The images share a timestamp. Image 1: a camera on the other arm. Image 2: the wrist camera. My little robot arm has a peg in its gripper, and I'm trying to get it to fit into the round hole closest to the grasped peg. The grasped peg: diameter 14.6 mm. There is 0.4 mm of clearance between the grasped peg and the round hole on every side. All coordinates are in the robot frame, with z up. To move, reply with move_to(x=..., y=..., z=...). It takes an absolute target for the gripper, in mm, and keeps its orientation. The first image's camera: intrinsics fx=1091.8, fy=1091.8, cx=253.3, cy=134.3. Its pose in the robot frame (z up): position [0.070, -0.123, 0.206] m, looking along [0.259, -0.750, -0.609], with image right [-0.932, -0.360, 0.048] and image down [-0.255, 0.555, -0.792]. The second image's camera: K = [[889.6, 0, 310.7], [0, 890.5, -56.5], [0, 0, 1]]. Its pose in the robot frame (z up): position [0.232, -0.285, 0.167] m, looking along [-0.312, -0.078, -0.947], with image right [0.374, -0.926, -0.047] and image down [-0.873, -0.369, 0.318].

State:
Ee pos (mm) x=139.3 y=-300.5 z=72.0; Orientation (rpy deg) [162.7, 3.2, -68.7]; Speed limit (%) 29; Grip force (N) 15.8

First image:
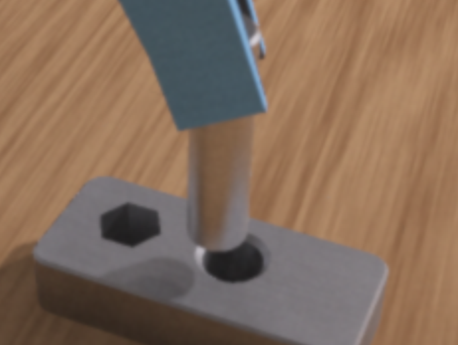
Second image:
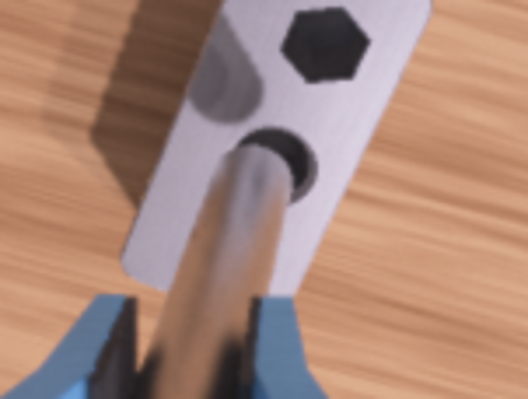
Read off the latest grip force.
15.8 N

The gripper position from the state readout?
x=139.3 y=-300.5 z=72.0
